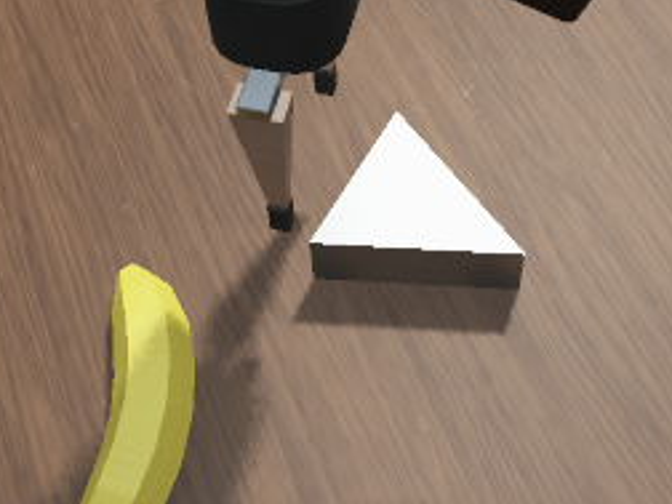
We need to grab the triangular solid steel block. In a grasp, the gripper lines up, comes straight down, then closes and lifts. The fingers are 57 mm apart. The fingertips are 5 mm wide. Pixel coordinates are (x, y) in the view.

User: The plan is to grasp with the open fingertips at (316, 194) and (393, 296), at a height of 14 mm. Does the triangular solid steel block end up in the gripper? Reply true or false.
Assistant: false
